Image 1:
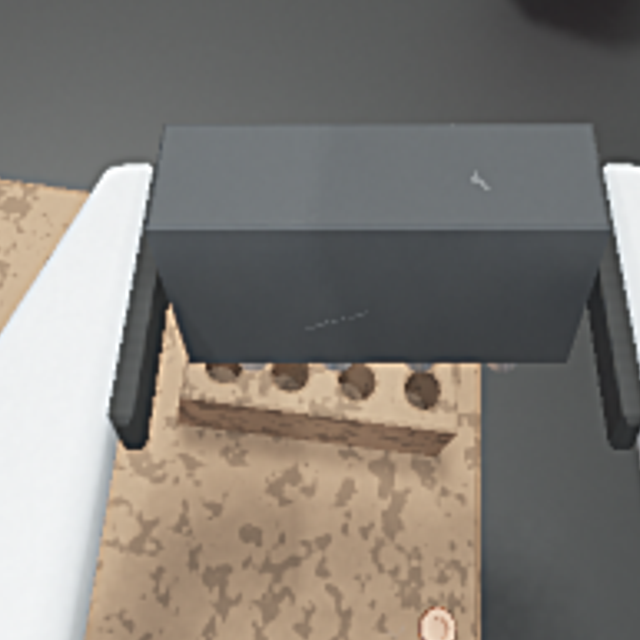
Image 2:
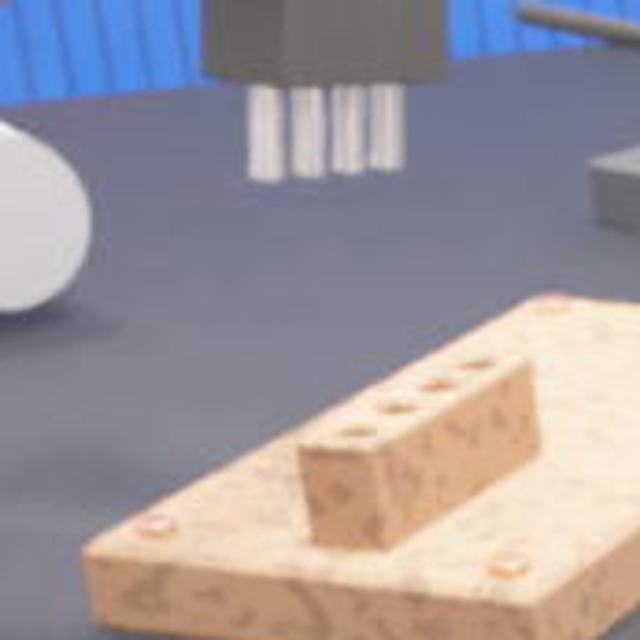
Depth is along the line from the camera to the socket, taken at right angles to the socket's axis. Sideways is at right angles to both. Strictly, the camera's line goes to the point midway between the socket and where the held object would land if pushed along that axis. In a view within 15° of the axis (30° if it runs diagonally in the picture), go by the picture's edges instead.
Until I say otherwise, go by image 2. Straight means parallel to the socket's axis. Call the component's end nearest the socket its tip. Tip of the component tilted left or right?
Left

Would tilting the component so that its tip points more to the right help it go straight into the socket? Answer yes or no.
yes

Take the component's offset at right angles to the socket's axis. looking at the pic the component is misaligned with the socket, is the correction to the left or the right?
to the right

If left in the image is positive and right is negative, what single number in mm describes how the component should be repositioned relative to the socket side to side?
-5.5 mm

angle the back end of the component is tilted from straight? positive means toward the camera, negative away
-7°

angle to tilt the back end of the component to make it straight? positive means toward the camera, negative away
+7°

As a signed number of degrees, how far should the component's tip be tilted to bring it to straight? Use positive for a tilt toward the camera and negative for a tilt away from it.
-7°
